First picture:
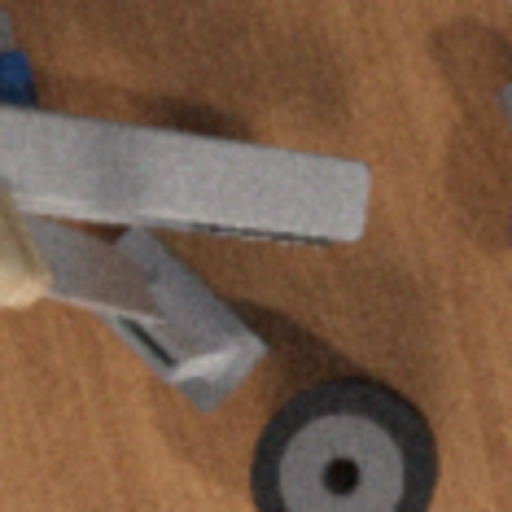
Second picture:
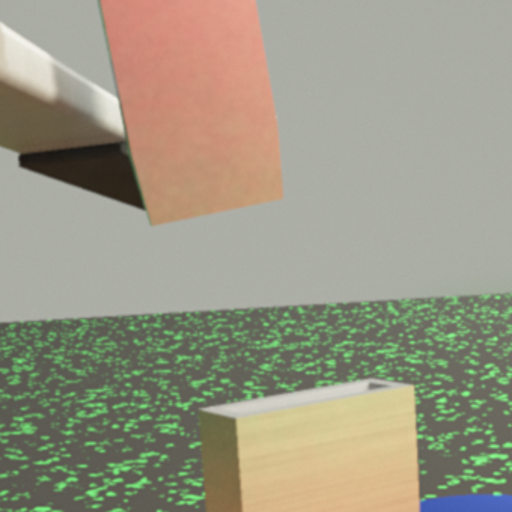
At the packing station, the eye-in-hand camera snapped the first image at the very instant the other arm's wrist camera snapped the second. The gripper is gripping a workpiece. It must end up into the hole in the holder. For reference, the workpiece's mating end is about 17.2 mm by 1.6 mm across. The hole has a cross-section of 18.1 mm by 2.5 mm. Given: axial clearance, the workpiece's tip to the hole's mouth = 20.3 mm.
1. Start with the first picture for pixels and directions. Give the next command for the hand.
Tilt the workpiece's rear end 3.7 degrees to the right and 6.0 degrees toward the bottom of the picture, pivoting on its tip. Roll it 15.2 degrees anticlockwise, as seen from its rear end. Move the workpiece 6.8 mm to the left and 10.6 mm toward the bottom of the picture. Then guide it straight in.
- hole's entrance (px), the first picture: (141, 335)
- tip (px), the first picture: (147, 288)
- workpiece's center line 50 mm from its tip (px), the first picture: (57, 260)
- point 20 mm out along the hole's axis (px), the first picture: (116, 339)
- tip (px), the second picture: (217, 212)
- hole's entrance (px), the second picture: (308, 397)
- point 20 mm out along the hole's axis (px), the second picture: (297, 212)
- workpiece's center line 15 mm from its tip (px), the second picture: (192, 78)
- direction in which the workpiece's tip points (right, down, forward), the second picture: [0.18, 0.96, 0.22]
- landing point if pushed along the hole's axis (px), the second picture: (230, 388)
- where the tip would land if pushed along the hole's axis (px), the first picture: (171, 287)

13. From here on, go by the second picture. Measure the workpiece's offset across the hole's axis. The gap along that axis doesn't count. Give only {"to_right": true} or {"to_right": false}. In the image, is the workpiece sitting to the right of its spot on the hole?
{"to_right": false}
